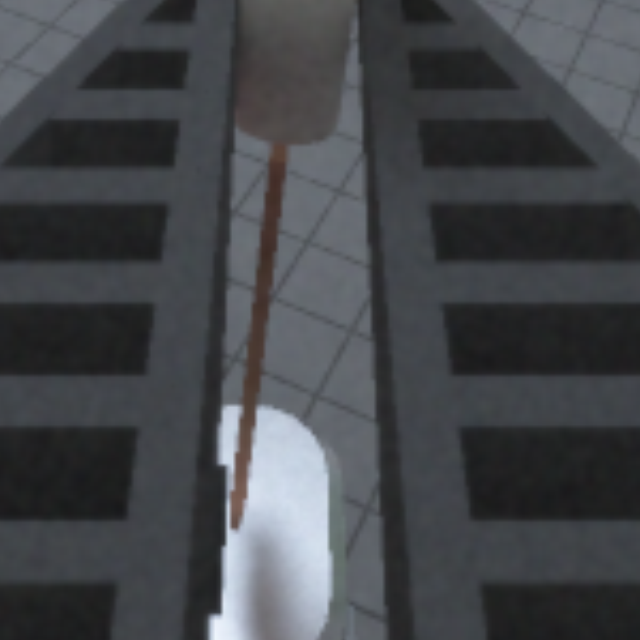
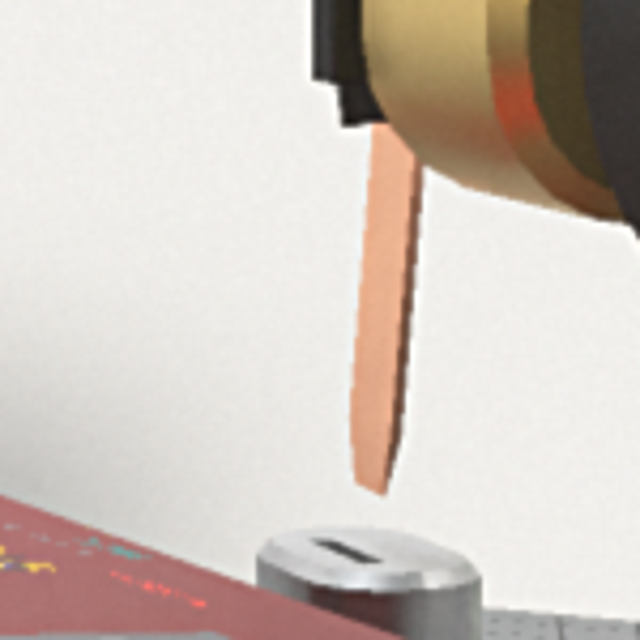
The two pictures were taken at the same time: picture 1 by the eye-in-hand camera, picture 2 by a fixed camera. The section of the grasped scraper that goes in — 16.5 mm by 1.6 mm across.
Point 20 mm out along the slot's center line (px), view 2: (344, 395)
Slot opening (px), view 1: (210, 536)
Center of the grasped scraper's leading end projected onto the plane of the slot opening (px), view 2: (370, 549)
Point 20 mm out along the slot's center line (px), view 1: (206, 407)

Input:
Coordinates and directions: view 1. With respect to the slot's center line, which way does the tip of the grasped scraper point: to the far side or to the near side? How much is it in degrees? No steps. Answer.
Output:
Far side, 1°
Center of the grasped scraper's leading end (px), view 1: (240, 487)

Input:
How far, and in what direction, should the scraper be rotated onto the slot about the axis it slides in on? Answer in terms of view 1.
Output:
4 degrees counterclockwise

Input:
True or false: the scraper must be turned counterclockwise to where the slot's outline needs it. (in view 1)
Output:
True
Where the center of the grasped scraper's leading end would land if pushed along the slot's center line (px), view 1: (241, 535)

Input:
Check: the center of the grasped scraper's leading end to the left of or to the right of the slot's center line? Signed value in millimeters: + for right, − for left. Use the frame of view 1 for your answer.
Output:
3

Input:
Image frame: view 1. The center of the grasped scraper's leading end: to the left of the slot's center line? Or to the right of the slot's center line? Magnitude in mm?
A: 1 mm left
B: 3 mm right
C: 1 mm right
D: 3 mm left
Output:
B
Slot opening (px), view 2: (346, 551)
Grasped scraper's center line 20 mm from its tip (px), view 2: (382, 333)
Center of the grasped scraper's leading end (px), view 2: (369, 489)
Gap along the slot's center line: 8 mm

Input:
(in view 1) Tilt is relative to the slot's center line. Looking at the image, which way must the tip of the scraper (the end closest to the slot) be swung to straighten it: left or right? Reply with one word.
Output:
right
